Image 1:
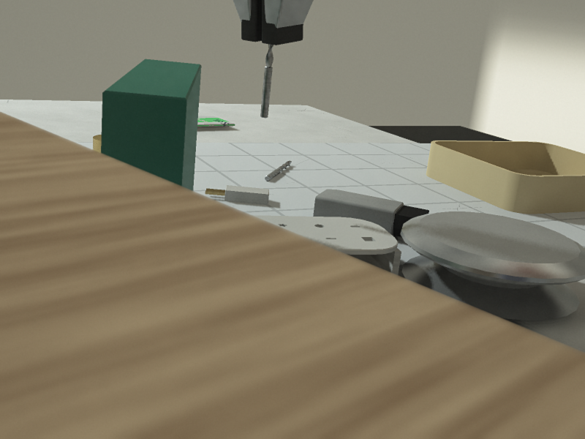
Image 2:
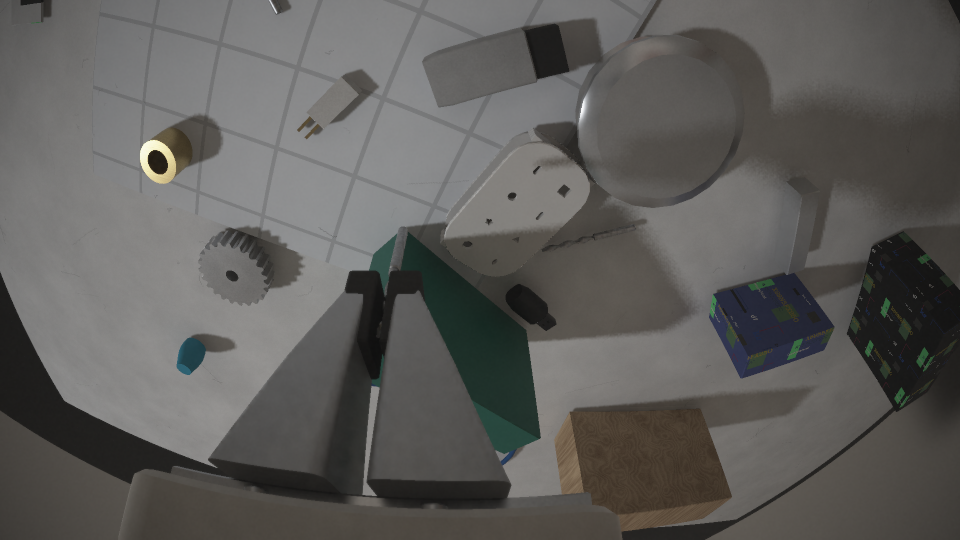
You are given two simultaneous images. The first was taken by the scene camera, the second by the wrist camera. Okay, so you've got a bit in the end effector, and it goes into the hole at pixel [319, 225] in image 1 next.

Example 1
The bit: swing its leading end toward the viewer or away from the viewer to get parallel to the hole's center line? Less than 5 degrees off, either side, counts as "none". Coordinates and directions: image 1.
none
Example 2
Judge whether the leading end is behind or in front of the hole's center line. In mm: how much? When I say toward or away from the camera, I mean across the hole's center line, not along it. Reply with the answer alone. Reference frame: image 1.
32.3 mm behind
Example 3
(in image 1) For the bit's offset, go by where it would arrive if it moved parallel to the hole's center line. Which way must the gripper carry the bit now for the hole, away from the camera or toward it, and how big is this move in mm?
Toward the camera, 32.3 mm.
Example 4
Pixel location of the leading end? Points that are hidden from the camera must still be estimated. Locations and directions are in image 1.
[264, 117]
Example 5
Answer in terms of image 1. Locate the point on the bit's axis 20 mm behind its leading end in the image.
[268, 74]
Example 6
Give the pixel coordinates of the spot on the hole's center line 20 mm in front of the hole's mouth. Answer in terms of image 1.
[324, 181]
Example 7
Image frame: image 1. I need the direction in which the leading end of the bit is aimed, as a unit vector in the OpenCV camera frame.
[-0.10, 0.95, 0.29]
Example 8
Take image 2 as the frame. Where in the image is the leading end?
[403, 230]
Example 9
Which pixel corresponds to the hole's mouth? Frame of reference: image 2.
[512, 196]
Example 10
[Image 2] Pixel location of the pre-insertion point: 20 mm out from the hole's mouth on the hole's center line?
[516, 219]
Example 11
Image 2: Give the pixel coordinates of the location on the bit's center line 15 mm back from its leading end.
[398, 254]
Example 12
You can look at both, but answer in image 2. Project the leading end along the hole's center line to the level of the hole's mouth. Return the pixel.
[414, 181]
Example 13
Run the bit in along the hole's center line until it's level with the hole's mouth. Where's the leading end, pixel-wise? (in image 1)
[256, 199]
